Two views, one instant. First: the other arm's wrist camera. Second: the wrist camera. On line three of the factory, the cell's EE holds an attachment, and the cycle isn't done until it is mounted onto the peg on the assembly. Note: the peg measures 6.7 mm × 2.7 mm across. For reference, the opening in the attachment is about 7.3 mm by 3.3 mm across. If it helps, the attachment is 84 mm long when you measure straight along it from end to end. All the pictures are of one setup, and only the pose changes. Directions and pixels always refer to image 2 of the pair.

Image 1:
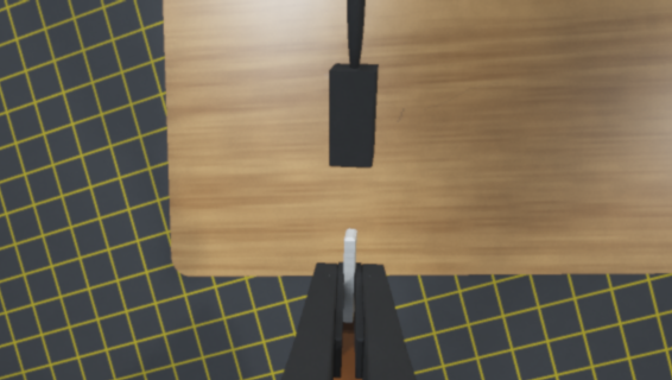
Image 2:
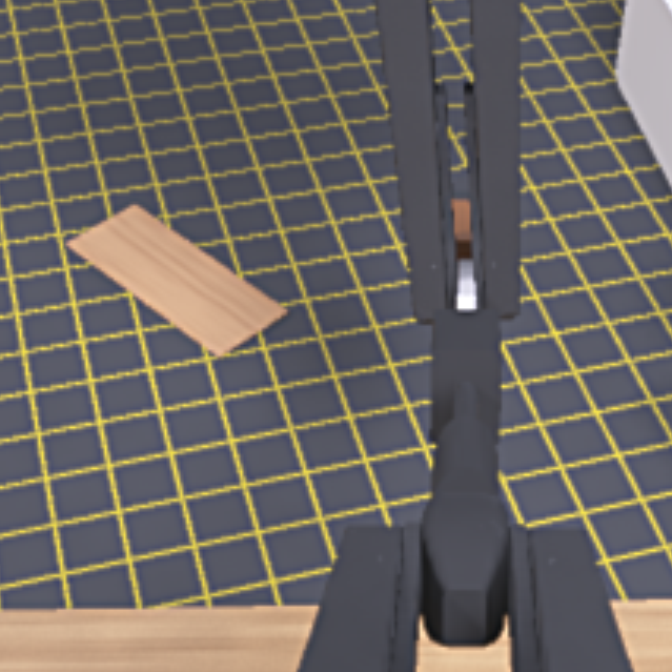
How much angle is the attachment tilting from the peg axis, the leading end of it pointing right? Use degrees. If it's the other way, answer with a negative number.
0.0

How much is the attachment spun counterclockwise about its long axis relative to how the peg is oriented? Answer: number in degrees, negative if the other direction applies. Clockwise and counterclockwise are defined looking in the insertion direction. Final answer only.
0.0

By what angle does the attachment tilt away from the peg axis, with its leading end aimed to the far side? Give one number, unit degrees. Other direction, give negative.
0.0

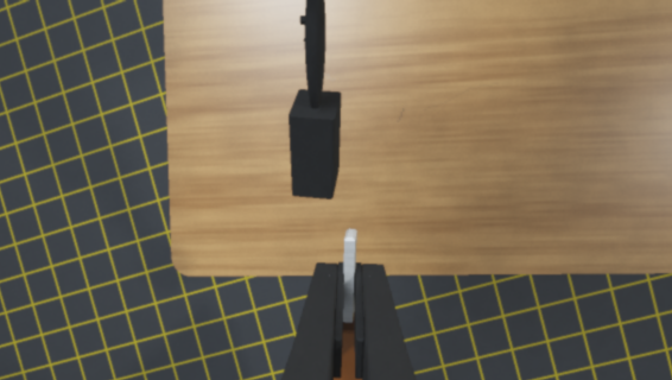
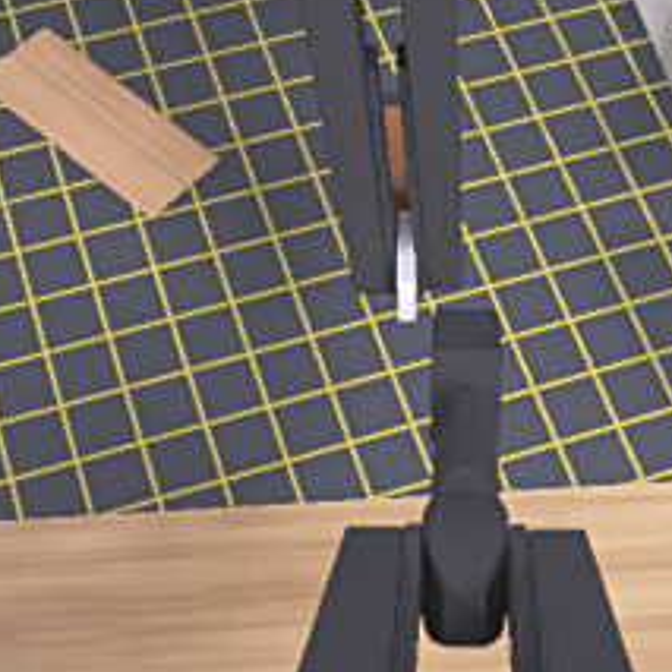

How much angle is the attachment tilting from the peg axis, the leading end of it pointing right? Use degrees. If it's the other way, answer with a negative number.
1.8

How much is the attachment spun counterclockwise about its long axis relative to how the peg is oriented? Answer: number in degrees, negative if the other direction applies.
-0.5

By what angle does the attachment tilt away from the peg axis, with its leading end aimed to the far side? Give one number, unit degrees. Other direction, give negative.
14.7

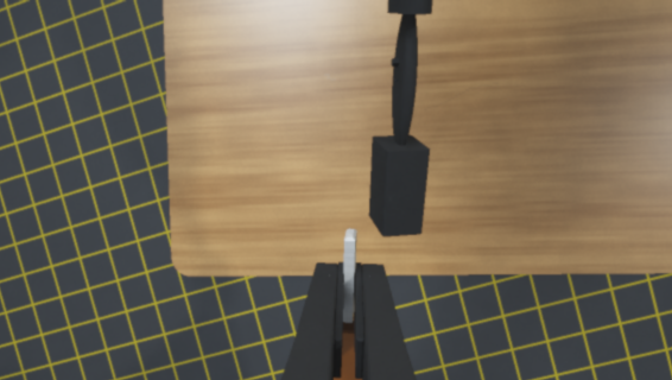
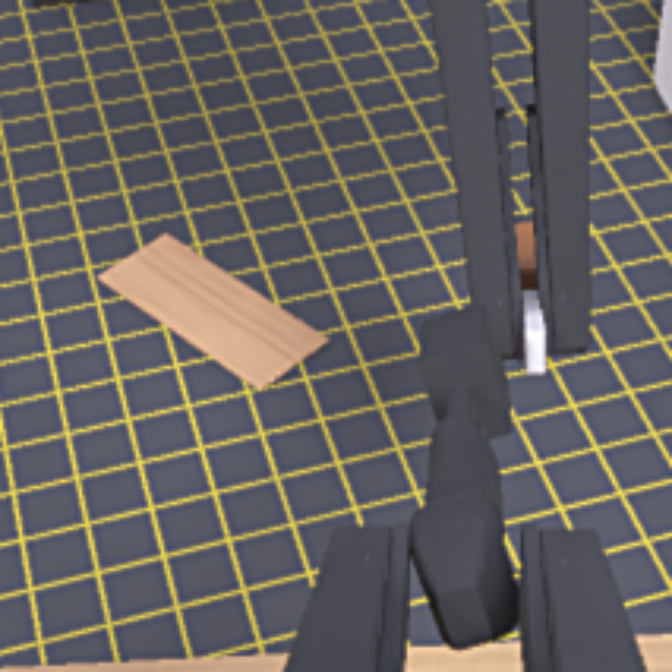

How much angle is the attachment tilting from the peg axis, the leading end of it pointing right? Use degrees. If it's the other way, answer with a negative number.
0.0

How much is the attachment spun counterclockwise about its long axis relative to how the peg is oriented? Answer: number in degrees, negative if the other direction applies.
16.4

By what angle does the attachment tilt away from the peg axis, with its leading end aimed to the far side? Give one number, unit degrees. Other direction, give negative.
0.0
